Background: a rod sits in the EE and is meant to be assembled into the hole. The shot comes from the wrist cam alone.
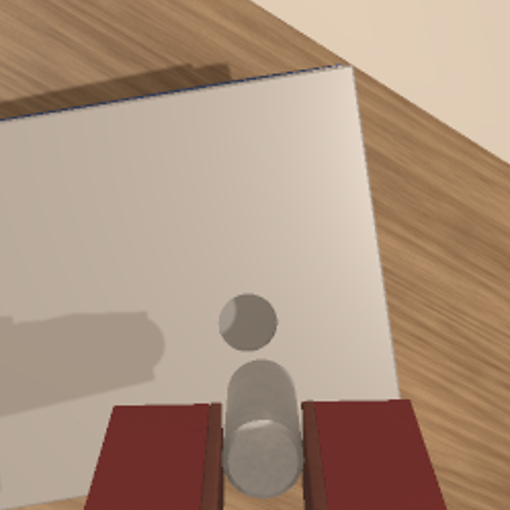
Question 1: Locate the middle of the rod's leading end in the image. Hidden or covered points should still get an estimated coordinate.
(261, 391)

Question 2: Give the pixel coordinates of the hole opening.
(247, 322)

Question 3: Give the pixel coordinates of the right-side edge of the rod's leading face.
(290, 391)

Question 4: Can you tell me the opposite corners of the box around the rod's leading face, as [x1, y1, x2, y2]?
[232, 363, 290, 419]

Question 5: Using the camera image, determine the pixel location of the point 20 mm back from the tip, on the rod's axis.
(262, 428)

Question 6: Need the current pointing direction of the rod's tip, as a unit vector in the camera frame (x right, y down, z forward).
[0.00, -0.18, 0.98]

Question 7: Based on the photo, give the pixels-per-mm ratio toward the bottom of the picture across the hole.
5.3

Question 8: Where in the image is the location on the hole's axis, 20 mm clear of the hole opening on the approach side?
(254, 345)

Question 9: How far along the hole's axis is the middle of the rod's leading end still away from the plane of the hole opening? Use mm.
Unclear when looking along the axis: about 21 to 45 mm. A side view would settle it.

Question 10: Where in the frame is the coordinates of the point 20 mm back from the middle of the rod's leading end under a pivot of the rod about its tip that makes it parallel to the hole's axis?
(271, 427)

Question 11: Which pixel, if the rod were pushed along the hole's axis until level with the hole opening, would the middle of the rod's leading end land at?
(247, 340)

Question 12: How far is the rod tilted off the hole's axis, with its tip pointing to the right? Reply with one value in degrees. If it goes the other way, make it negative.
4

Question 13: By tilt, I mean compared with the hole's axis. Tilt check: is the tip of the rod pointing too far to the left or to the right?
right

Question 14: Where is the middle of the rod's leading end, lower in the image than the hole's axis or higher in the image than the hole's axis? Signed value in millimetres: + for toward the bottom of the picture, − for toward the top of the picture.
3.3

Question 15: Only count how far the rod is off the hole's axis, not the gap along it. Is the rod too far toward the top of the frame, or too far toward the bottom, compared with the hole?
Too far toward the bottom
